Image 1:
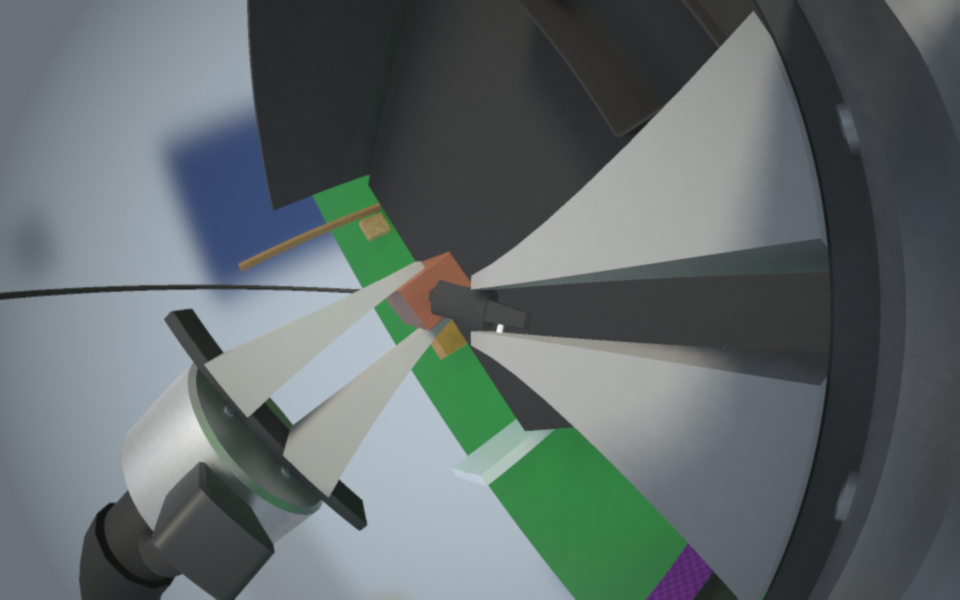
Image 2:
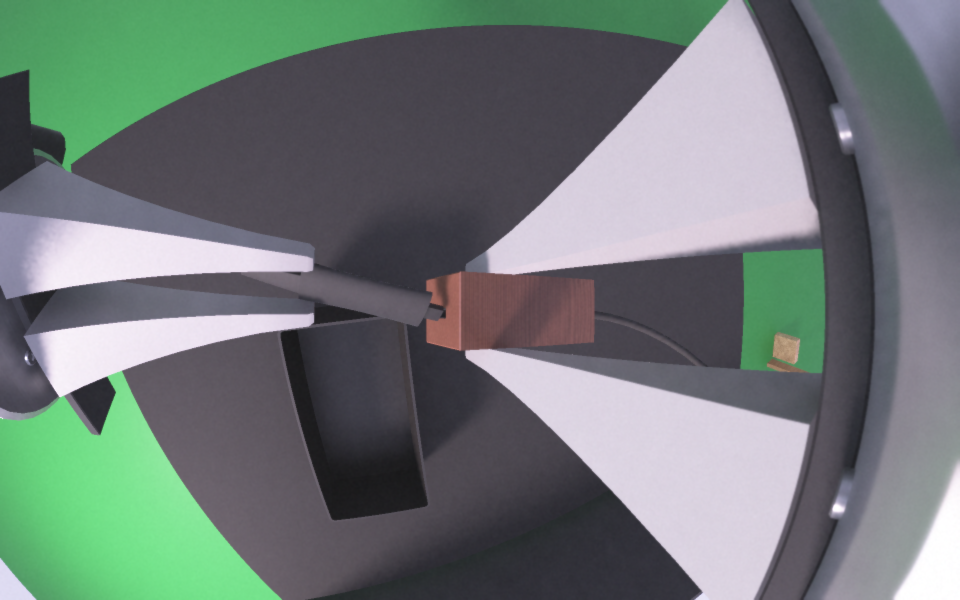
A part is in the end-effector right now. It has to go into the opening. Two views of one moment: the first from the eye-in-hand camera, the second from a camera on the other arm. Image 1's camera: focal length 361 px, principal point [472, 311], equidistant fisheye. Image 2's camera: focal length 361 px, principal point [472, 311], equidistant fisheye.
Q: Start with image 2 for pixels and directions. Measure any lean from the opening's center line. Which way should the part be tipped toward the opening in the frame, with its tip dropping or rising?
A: rising

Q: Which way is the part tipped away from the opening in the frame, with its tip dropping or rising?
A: dropping

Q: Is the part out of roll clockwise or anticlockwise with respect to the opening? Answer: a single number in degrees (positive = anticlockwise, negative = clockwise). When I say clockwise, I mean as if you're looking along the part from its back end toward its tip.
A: 41

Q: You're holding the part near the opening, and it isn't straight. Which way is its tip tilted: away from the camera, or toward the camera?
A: toward

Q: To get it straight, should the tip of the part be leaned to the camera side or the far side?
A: Lean it 4° to the far side.

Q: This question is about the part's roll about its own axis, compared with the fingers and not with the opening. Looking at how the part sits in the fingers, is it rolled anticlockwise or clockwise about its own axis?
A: clockwise

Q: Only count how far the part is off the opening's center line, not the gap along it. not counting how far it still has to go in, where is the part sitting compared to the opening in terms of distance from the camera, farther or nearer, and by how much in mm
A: nearer, 3.1 mm
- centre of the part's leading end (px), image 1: [431, 295]
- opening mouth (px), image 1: [436, 291]
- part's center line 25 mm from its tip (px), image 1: [465, 304]
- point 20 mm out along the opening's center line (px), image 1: [452, 290]
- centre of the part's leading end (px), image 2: [440, 313]
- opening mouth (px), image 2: [442, 313]
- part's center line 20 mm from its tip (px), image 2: [371, 297]
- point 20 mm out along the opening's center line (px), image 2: [374, 313]
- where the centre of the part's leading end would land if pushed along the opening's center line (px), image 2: [446, 313]
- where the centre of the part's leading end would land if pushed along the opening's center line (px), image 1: [430, 295]

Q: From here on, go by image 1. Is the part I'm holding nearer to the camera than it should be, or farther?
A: It's nearer than it should be.
